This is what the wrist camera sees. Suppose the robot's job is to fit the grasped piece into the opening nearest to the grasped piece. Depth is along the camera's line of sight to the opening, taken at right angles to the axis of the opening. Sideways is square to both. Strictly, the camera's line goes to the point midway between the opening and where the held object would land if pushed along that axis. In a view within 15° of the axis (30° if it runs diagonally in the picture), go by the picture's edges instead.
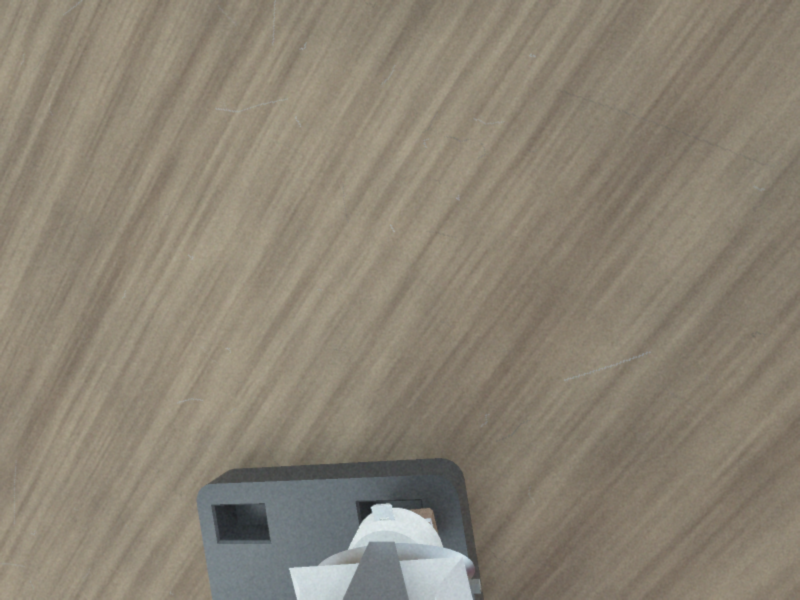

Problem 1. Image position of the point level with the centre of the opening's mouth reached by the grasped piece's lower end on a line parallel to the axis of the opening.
(409,521)
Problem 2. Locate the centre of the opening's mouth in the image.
(391,522)
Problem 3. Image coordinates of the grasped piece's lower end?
(407,525)
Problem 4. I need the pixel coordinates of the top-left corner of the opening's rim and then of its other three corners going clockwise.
(357,503), (419,501), (426,542), (364,542)
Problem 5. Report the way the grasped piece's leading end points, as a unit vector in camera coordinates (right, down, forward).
[0.23, -0.11, 0.97]
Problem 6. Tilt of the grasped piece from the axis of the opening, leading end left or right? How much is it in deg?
4 degrees left
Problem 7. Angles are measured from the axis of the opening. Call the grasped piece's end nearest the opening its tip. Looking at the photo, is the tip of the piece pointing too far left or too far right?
It's pointing too far left.
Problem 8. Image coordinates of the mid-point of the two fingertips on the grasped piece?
(381,593)
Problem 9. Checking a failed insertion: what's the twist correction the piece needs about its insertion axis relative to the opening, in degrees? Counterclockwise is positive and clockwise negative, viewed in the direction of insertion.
-3°
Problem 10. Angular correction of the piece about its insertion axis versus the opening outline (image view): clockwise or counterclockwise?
clockwise
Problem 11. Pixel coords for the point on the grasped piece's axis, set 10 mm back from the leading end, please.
(401,541)
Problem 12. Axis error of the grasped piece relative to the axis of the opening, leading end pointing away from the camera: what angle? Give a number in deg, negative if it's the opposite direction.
-2
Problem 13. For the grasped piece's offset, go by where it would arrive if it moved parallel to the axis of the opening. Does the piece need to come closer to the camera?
No.
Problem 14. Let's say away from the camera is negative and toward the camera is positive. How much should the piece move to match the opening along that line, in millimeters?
-5 mm
